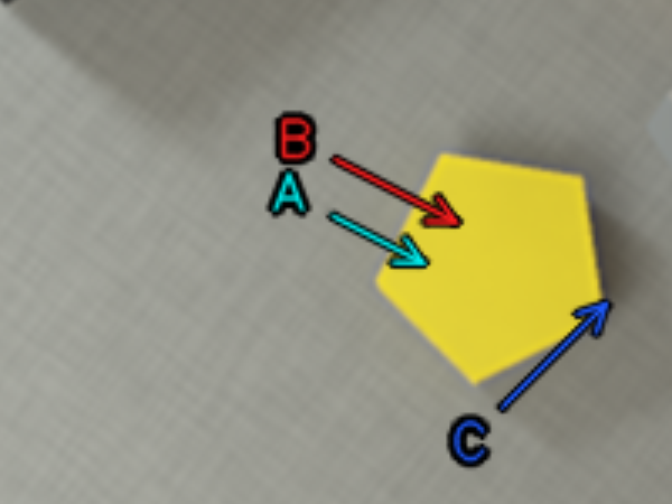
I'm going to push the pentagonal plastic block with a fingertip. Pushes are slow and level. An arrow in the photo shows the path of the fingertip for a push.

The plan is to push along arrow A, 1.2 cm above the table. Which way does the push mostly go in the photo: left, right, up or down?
right

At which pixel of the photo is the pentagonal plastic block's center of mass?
[494, 267]

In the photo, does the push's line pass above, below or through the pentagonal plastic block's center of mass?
Below it

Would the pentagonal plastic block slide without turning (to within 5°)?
No.
